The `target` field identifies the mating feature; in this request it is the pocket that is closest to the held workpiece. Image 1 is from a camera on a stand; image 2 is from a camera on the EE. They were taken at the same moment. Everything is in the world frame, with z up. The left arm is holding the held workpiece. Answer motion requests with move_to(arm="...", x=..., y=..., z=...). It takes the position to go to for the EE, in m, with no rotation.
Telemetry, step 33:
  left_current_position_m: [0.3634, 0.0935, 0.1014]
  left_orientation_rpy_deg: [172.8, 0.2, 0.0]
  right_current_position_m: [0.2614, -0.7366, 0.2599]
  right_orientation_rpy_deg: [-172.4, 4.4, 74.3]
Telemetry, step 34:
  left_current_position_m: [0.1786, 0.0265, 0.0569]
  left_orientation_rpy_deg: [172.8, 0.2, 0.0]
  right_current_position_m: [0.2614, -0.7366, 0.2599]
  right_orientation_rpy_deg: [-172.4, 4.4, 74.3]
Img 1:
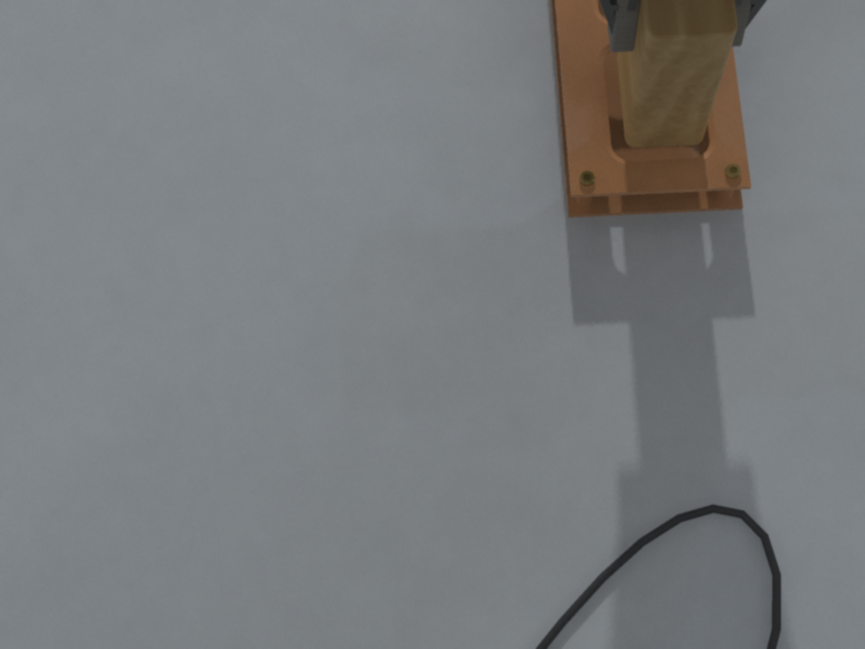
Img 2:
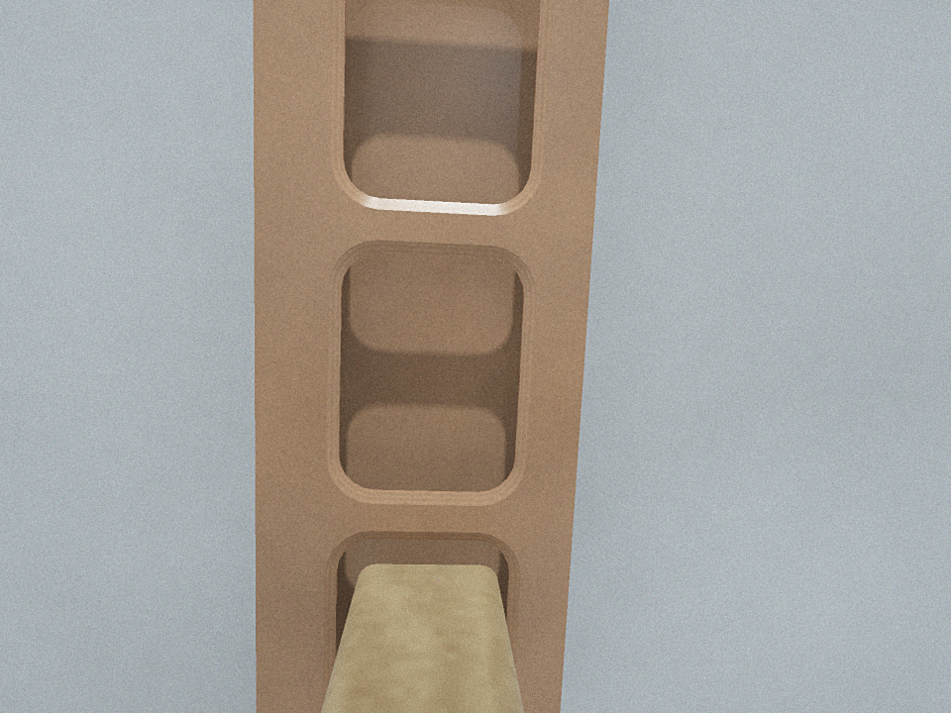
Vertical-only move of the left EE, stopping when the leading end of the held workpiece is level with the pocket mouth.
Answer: move_to(arm="left", x=0.1786, y=0.0265, z=0.0554)

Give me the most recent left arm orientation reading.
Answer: [172.8, 0.2, 0.0]

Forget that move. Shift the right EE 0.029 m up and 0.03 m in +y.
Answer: move_to(arm="right", x=0.2614, y=-0.7066, z=0.2889)
